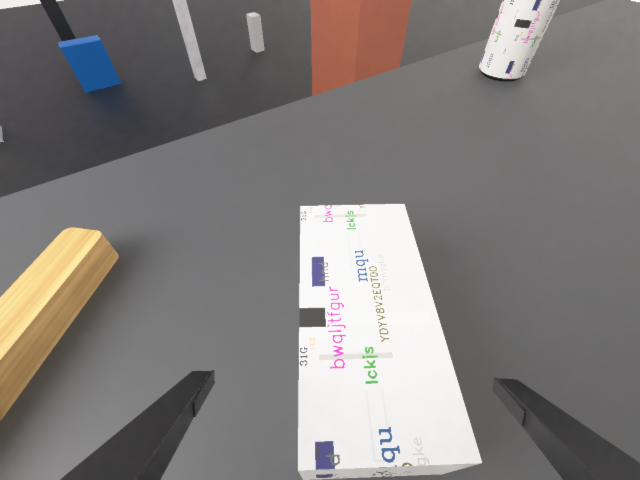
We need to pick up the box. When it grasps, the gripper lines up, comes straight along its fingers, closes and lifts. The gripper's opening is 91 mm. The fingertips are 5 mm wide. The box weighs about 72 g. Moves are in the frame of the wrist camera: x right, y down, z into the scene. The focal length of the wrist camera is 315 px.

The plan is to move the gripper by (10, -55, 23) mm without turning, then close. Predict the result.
The fingers miss it, and close on air.

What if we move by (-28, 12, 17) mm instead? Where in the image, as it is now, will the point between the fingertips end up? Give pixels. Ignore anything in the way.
(274, 390)

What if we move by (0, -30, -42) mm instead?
(375, 321)

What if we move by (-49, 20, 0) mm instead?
(202, 442)

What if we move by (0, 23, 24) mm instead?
(346, 410)

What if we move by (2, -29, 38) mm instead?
(347, 277)

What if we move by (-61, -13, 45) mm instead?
(212, 309)

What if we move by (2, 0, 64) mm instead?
(343, 326)
